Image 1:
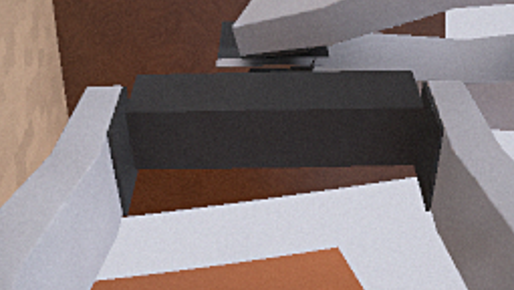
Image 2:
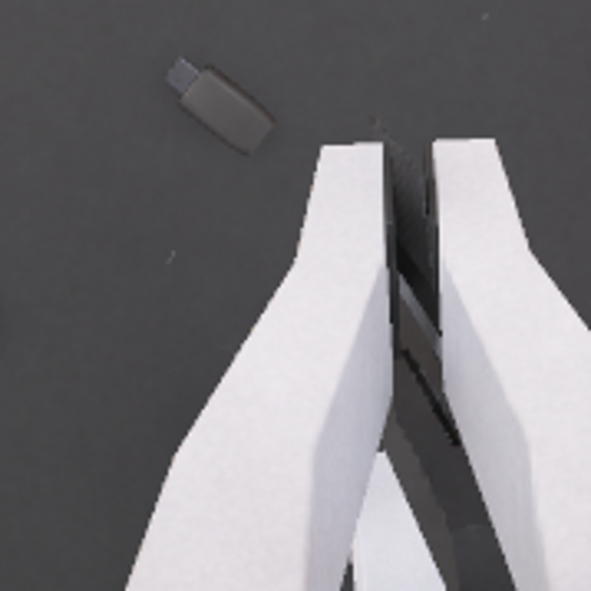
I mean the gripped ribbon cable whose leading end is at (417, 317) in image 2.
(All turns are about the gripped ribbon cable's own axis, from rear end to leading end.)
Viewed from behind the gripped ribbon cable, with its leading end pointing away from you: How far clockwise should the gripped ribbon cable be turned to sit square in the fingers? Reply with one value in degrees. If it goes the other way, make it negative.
13.2
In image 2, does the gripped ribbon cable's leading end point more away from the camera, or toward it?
Away
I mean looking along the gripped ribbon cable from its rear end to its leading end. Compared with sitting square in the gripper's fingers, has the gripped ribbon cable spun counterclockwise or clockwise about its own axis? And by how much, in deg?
Counterclockwise, 13.2 degrees
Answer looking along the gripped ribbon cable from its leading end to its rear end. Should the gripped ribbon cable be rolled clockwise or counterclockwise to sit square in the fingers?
Counterclockwise
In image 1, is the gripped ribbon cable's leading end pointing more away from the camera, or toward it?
Toward
